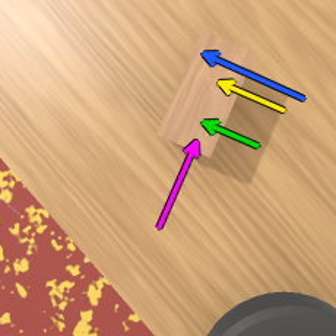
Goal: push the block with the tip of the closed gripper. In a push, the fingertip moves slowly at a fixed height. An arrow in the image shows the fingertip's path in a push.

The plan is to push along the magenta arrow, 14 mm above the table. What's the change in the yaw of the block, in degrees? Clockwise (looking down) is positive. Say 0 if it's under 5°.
0
